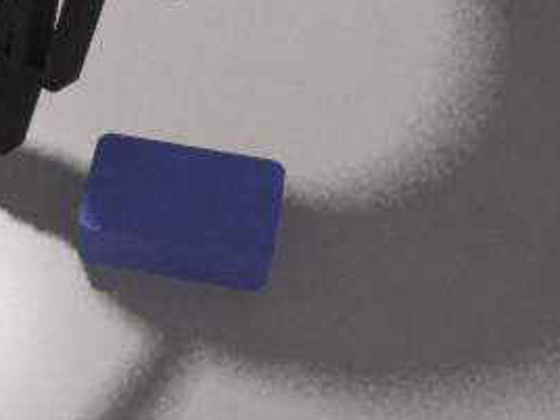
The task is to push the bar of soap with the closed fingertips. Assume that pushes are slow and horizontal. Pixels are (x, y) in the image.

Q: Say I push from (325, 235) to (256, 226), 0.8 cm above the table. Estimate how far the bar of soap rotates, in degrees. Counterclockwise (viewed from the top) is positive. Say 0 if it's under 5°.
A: 0
